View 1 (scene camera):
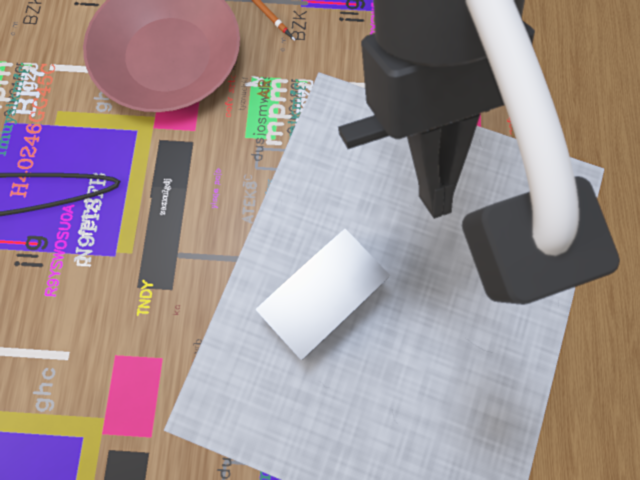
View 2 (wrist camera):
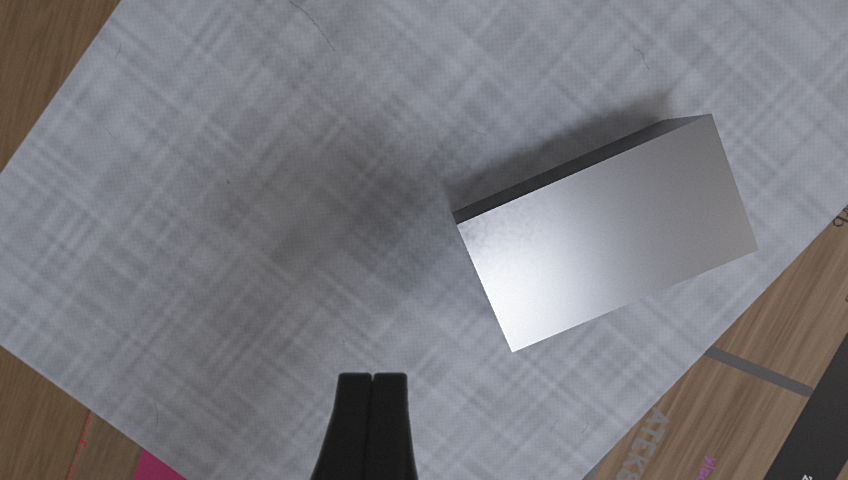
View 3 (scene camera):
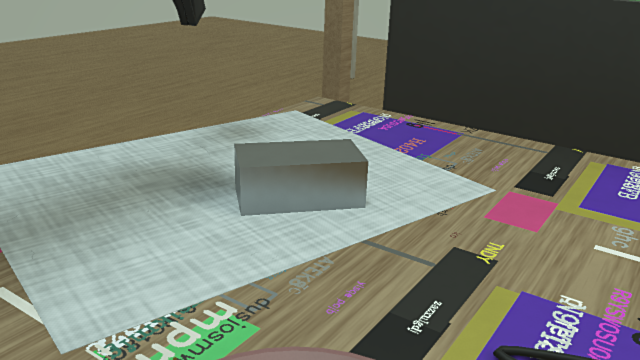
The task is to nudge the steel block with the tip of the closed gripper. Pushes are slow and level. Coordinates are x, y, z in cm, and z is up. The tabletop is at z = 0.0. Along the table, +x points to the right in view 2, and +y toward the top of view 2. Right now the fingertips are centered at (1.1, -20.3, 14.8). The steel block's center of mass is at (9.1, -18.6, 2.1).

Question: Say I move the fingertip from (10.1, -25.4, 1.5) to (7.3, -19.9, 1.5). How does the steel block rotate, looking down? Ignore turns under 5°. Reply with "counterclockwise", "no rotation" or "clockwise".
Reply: clockwise
